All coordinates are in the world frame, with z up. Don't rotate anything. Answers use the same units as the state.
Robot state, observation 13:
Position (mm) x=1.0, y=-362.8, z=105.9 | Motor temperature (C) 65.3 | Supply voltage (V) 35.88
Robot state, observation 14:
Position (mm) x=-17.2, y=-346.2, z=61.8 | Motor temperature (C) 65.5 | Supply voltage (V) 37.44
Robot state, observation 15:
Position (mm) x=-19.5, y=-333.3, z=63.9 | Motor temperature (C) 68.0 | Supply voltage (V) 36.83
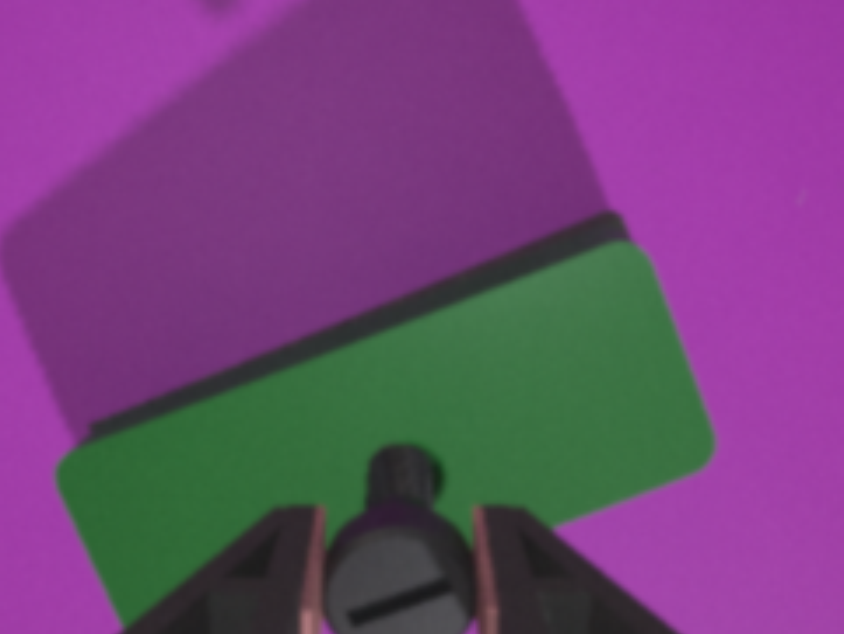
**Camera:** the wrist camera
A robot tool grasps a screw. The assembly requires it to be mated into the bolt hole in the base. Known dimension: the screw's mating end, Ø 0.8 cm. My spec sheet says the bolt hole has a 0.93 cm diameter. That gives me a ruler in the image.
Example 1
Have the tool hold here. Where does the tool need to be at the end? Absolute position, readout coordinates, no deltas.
x=-19.5, y=-333.3, z=63.9
